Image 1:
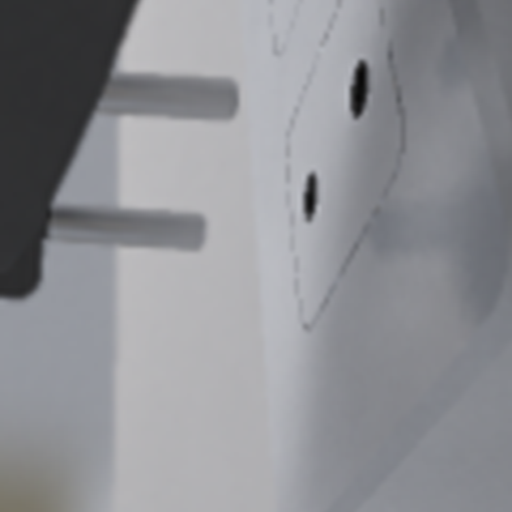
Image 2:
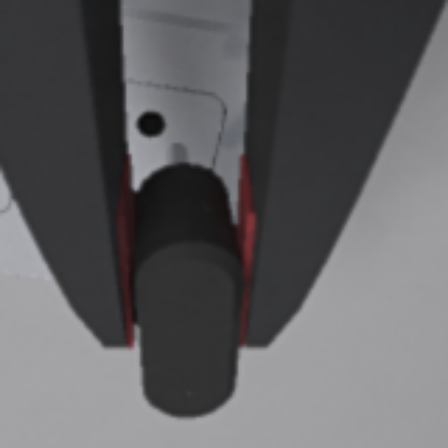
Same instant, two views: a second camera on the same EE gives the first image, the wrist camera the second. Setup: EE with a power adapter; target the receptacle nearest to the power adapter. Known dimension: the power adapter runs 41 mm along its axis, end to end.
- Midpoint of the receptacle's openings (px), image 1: (333, 146)
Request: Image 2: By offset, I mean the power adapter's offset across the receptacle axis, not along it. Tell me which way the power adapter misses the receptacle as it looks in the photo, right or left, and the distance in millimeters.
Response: Right, 6.6 millimeters
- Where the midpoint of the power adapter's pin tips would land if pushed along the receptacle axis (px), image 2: (175, 159)
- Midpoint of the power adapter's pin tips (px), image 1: (218, 170)
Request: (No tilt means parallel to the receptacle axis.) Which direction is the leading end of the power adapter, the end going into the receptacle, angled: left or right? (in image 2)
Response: left
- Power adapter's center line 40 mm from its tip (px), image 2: (190, 346)
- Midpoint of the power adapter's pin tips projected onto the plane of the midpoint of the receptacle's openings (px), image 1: (345, 182)
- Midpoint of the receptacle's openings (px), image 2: (144, 164)
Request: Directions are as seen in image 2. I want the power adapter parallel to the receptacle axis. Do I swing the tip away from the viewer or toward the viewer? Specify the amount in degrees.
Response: 0°
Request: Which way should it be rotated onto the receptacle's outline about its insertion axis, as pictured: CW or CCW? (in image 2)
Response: CW
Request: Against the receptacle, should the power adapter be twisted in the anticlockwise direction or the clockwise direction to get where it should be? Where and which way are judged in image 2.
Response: clockwise
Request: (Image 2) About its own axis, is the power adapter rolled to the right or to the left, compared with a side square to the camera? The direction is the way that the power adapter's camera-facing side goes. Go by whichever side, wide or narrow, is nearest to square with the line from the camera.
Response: Right
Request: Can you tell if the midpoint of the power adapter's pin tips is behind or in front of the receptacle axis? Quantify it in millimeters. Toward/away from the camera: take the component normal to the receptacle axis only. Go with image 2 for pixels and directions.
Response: In front, 1.3 mm
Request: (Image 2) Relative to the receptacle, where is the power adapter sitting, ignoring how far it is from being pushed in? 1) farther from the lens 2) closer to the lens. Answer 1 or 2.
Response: 2
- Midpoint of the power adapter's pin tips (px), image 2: (176, 194)
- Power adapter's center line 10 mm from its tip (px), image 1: (121, 163)
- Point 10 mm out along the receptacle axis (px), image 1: (238, 138)
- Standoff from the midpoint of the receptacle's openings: 12.7 mm
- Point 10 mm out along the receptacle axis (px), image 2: (143, 191)
